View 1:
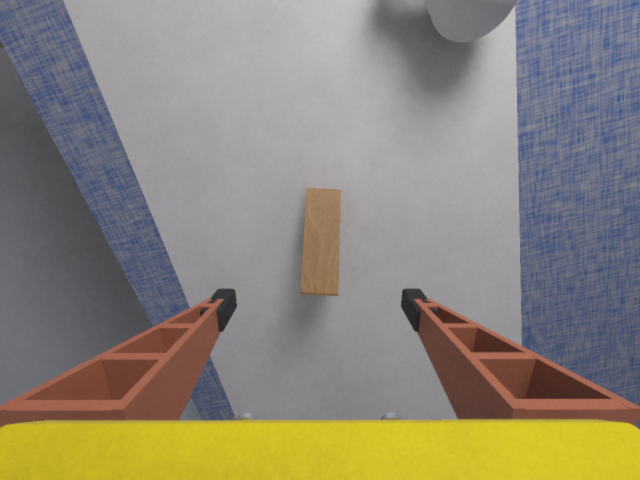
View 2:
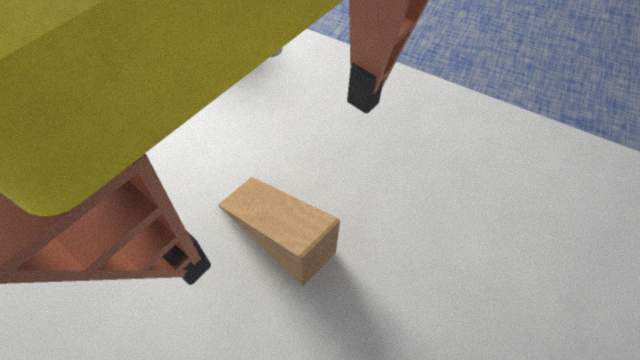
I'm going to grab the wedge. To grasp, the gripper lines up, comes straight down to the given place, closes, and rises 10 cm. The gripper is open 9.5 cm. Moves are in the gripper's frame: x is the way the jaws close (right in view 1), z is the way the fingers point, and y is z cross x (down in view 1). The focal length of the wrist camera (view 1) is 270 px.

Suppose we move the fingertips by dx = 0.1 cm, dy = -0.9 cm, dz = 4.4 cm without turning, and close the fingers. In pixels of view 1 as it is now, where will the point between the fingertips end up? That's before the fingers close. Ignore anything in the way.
(320, 257)

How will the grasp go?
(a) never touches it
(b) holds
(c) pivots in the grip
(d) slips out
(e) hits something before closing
a

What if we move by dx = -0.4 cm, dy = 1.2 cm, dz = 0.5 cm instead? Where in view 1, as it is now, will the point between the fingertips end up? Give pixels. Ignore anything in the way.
(311, 311)

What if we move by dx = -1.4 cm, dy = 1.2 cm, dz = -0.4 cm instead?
(294, 321)

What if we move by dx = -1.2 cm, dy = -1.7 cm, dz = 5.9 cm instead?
(303, 240)

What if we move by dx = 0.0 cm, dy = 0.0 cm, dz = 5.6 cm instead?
(318, 262)

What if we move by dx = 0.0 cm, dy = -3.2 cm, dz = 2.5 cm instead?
(318, 232)

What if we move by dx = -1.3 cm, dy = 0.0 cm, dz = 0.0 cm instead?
(296, 298)

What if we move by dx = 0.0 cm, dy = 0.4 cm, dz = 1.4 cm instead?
(318, 292)

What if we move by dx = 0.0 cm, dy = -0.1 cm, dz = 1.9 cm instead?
(318, 282)
